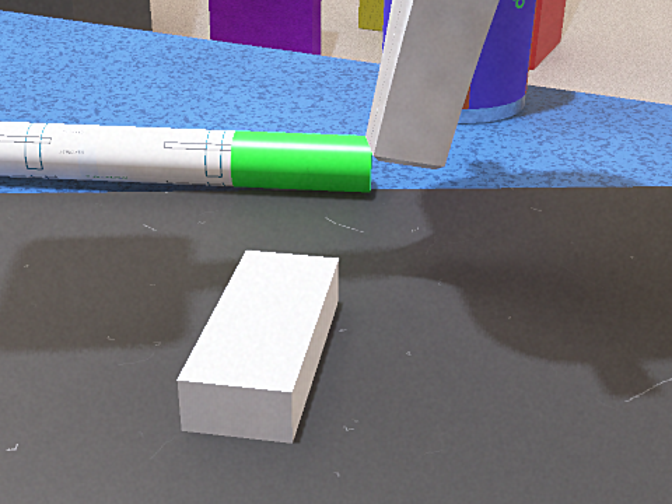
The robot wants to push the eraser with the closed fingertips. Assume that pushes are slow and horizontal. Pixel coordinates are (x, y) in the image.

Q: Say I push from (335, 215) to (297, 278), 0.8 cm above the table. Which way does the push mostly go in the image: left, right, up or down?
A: down

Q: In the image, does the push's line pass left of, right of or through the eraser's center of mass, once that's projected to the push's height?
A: Through it

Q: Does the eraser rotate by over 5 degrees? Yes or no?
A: No
